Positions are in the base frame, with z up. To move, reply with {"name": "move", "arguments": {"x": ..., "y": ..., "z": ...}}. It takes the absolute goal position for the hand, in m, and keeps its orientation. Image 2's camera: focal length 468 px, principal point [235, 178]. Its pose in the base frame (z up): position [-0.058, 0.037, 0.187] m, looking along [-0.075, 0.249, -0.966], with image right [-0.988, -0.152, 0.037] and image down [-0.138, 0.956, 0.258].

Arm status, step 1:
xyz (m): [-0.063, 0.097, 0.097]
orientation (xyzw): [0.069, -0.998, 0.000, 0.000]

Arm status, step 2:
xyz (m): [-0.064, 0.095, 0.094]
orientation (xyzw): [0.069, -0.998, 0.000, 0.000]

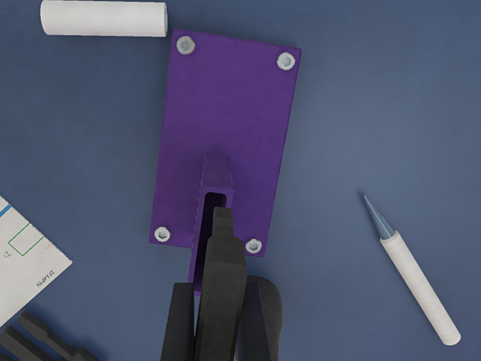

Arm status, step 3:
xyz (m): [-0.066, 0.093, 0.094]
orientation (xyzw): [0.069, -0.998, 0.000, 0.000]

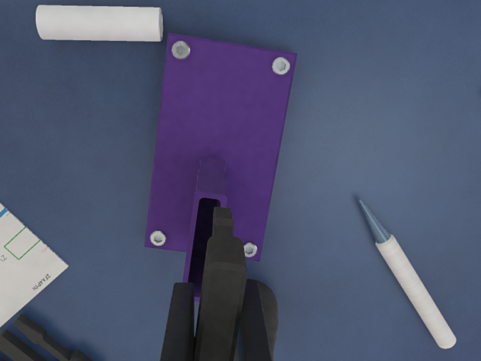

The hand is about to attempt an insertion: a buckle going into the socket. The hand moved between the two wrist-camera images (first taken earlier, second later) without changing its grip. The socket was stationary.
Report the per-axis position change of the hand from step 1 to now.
[-0.003, -0.004, -0.003]
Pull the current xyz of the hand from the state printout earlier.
[-0.066, 0.093, 0.094]
